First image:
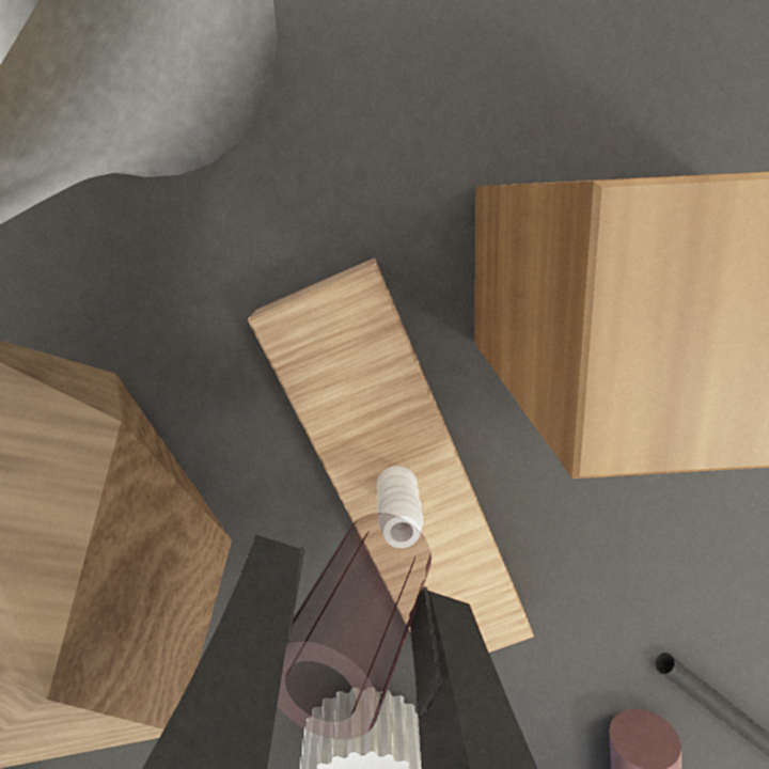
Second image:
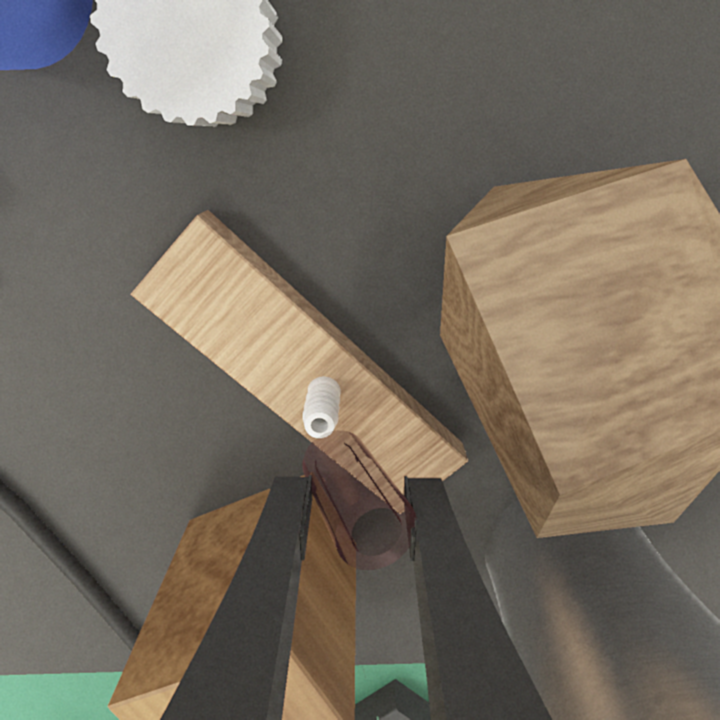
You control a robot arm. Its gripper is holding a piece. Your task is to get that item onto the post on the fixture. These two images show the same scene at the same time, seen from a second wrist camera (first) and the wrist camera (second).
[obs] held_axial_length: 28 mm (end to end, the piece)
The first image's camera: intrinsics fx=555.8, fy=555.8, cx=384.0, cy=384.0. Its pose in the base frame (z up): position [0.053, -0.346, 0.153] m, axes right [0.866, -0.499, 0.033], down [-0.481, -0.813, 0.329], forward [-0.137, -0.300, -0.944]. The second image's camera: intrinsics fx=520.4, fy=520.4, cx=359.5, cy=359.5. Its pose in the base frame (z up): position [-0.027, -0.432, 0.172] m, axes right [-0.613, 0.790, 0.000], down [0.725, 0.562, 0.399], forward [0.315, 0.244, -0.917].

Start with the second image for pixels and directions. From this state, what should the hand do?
Swing the piece's tail end 16° left and 10° away from the camera, pivoting on its leading end. Move the piece 4.4 mm left and 2.0 mm towards the camera. Then guide it straight on.
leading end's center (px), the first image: (388, 551)
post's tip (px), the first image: (401, 532)
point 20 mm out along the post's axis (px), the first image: (410, 608)
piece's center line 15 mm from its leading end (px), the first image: (357, 615)
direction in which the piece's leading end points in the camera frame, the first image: [0.29, -0.33, 0.90]
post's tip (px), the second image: (319, 425)
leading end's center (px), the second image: (335, 461)
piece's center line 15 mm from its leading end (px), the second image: (354, 494)
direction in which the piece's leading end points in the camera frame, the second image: [-0.30, -0.25, 0.92]
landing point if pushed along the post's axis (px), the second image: (337, 434)
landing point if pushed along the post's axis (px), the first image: (386, 514)
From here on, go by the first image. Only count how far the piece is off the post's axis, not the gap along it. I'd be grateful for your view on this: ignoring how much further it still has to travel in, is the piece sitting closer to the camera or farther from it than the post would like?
closer
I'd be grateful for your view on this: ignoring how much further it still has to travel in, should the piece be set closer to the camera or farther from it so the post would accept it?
farther
